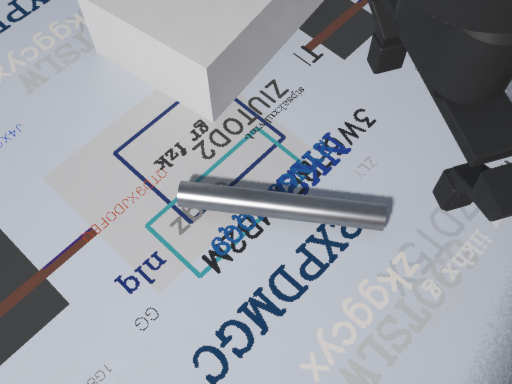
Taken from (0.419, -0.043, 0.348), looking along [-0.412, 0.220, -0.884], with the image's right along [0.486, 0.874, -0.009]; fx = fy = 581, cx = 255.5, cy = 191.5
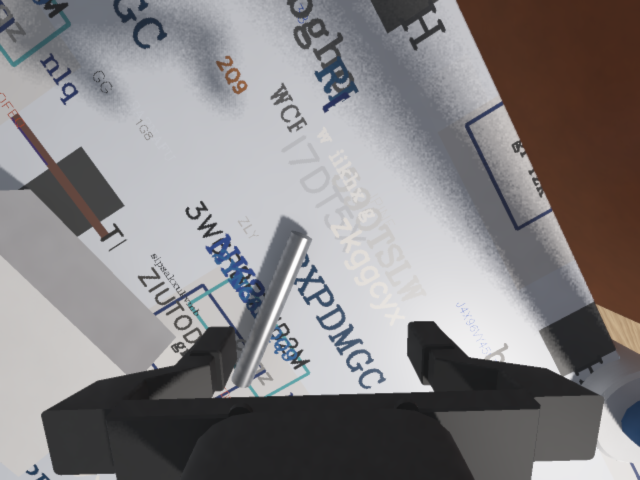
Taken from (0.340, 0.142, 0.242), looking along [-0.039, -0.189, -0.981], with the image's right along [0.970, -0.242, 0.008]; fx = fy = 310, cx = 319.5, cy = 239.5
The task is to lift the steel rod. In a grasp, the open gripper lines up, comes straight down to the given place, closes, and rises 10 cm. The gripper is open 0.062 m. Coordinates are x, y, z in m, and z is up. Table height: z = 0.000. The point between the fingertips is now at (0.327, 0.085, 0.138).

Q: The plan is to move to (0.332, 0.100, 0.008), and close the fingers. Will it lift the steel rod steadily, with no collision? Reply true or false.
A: false

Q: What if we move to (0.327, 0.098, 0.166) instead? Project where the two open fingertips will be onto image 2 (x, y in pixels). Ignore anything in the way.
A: (197, 356) and (427, 350)

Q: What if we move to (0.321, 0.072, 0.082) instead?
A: (258, 315) and (371, 312)

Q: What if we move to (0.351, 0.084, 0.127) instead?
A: (302, 319) and (459, 315)

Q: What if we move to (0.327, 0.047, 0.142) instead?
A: (263, 438) and (428, 433)

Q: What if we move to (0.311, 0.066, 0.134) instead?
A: (215, 391) and (373, 387)

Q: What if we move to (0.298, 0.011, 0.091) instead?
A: (247, 429) and (358, 426)

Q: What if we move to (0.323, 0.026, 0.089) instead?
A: (282, 394) and (393, 391)

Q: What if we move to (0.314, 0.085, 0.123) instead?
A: (215, 331) and (364, 327)
